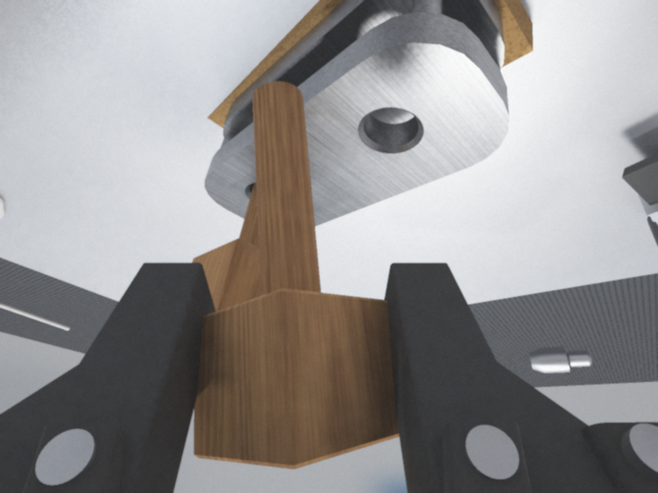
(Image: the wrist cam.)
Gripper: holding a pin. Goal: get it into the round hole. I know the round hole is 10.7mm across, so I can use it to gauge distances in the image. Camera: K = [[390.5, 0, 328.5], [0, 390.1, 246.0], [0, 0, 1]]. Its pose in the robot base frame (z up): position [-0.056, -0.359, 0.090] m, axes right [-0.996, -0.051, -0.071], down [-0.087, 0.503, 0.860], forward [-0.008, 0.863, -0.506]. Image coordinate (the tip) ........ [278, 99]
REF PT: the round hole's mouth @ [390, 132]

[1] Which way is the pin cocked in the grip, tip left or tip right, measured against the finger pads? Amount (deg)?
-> Left, 5°
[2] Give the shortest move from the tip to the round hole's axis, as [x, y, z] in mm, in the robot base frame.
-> [-21.4, 5.6, 1.1]
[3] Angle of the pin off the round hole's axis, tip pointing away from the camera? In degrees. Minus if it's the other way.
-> -6
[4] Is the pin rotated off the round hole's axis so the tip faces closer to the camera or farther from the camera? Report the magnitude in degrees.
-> Closer, 6°
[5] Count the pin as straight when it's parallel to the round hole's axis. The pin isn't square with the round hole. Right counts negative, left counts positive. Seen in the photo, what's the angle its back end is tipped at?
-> -15°
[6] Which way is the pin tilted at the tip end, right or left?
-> Left
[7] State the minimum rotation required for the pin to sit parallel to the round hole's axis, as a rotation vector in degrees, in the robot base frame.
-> [7, 14, -2]
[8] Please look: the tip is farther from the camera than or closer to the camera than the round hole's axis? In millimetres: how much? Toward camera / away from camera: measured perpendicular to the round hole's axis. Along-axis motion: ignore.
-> Closer, 3.9 mm
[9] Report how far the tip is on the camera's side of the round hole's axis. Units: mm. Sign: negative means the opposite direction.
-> +3.9
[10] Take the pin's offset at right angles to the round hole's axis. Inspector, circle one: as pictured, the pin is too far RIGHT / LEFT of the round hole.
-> Left
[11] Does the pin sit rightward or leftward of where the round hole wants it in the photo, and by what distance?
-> Leftward, 21.8 mm
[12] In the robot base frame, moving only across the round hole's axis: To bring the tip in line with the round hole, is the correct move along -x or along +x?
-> -x
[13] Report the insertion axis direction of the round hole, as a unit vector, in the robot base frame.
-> [-0.07, -0.08, -0.99]
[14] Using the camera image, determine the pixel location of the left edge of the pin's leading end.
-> [252, 99]
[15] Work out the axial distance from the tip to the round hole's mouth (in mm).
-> 1.3 mm
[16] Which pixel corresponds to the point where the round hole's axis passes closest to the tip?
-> [389, 137]
